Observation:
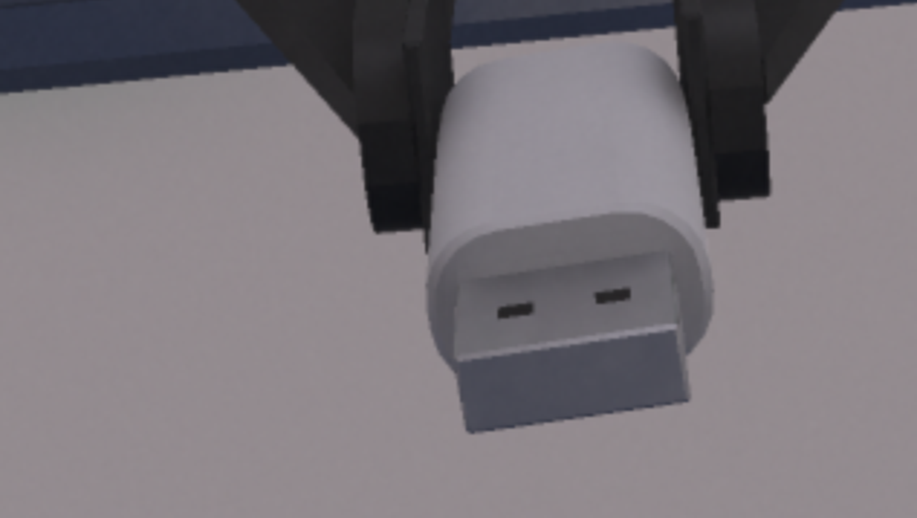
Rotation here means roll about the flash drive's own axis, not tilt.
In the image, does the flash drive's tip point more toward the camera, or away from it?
toward

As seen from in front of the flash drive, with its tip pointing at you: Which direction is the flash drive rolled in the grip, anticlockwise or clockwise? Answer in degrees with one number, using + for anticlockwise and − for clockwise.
3.5
